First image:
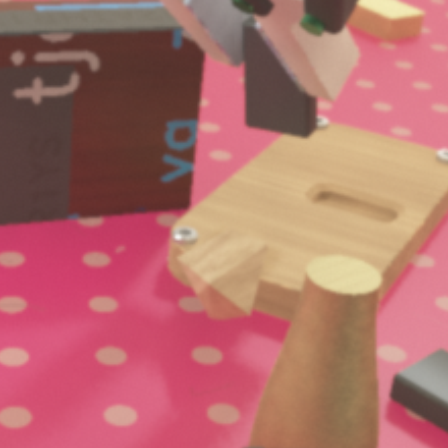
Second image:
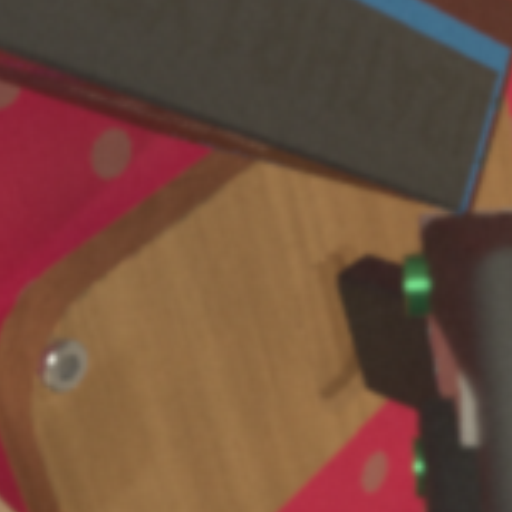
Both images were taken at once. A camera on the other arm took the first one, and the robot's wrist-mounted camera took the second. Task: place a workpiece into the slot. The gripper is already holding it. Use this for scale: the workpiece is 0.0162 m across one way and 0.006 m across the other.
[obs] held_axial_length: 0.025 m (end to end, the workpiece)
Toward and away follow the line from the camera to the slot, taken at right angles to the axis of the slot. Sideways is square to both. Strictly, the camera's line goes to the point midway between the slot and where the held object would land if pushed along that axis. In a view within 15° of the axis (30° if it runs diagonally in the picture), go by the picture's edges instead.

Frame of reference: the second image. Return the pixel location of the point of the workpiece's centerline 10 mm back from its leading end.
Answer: (427, 344)

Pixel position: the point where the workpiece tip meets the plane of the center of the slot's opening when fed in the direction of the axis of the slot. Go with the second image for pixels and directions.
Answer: (249, 281)

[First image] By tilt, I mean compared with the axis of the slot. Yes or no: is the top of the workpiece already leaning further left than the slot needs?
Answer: yes

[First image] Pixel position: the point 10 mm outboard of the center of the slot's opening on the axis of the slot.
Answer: (361, 164)

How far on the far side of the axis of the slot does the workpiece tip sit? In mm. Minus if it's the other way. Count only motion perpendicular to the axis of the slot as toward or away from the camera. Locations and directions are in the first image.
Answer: -7.1

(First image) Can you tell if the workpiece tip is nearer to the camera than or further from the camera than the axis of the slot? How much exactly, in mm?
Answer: 7.1 mm nearer

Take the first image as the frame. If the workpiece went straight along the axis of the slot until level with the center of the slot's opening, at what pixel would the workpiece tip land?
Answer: (270, 202)

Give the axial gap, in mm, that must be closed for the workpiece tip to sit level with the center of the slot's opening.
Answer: 19.0 mm

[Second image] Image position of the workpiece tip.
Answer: (367, 322)

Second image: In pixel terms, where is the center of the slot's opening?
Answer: (339, 329)

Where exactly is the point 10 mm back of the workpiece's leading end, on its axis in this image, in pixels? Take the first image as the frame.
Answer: (280, 87)

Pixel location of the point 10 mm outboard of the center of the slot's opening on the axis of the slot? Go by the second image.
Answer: (397, 349)

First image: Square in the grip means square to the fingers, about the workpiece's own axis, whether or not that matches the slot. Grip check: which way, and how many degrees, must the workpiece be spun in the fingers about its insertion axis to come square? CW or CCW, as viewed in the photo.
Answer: CW 11°

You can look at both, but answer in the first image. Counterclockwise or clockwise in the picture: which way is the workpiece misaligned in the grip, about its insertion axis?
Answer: counterclockwise

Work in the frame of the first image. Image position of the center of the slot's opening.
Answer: (355, 202)

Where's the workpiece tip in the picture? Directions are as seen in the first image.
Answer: (280, 128)

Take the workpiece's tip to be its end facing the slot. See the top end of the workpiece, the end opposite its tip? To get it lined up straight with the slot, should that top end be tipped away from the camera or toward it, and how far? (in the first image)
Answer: Away from the camera, 5 degrees.

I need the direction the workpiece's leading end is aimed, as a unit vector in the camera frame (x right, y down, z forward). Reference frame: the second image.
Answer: [-0.67, -0.09, 0.74]

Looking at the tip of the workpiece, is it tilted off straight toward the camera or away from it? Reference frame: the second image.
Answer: Away

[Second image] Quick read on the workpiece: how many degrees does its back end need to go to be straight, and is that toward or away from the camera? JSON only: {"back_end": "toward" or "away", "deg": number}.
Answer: {"back_end": "away", "deg": 9}
